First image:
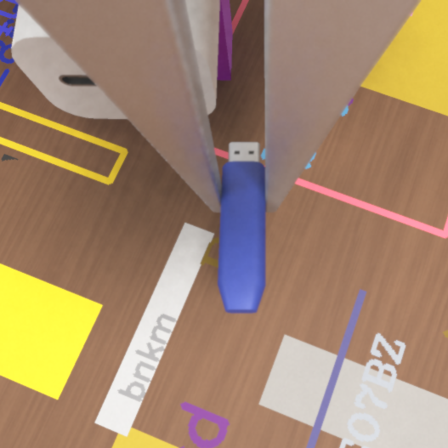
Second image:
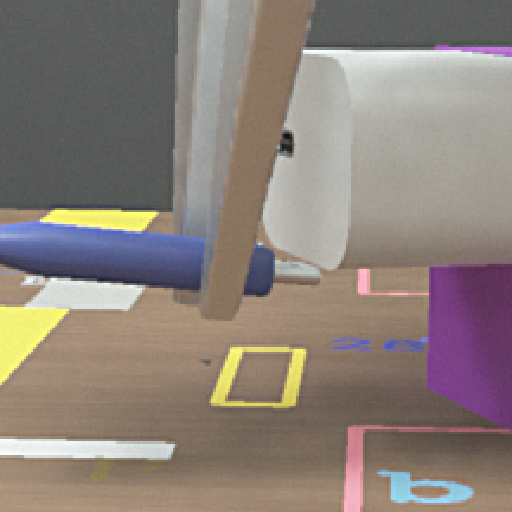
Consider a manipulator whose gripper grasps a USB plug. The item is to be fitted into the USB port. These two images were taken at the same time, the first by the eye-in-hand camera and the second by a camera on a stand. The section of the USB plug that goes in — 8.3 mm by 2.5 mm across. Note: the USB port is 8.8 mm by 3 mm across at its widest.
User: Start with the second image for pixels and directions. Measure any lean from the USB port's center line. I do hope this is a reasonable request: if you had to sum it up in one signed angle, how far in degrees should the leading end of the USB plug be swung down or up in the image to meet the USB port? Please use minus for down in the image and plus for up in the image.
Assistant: +7°
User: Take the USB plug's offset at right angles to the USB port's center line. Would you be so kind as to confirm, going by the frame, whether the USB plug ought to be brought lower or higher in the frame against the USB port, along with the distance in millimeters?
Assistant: Higher, 19.3 mm
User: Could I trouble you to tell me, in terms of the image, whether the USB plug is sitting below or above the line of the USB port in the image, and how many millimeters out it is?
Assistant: Below, 19.3 mm
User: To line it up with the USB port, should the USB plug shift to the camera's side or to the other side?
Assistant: the other side
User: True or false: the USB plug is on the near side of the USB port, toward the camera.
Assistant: True
